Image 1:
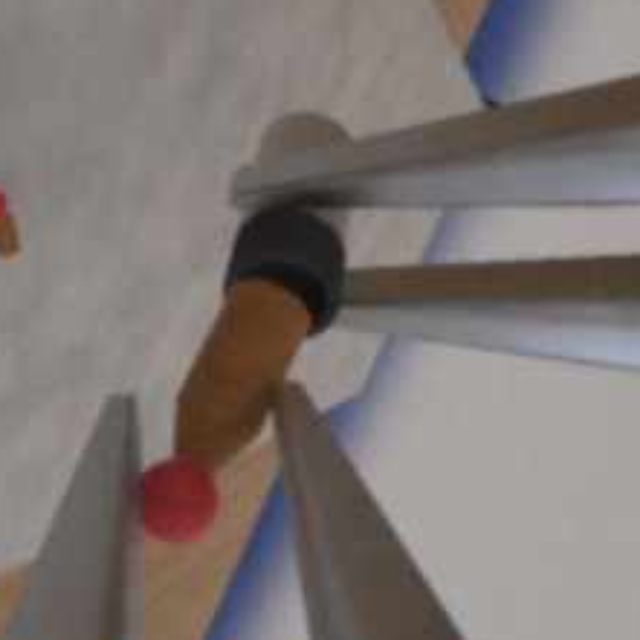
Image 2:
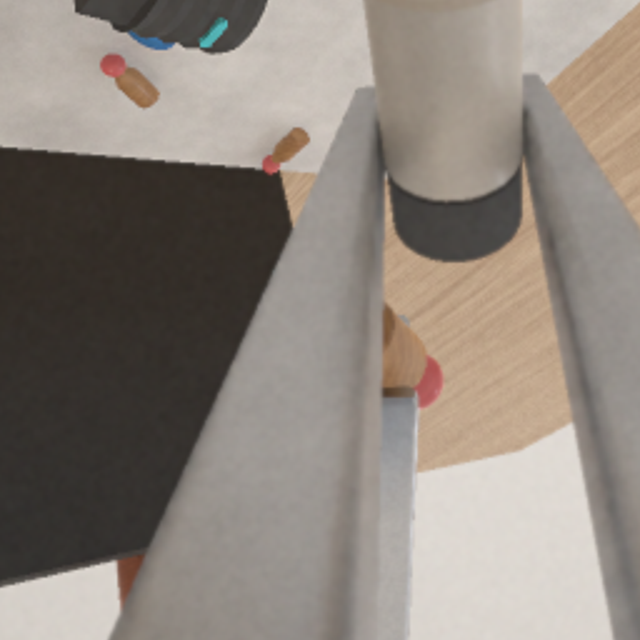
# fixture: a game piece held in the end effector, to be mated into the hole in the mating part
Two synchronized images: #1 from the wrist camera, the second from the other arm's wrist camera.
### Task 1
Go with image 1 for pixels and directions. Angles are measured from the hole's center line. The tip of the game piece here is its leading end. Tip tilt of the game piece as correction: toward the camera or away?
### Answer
As correction, the tip should be tilted 17° away from the camera.
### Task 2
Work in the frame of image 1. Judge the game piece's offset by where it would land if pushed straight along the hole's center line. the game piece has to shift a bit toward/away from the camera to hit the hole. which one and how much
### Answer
away, 18 mm
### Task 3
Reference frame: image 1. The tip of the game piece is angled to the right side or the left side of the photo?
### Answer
It is angled to the right side.
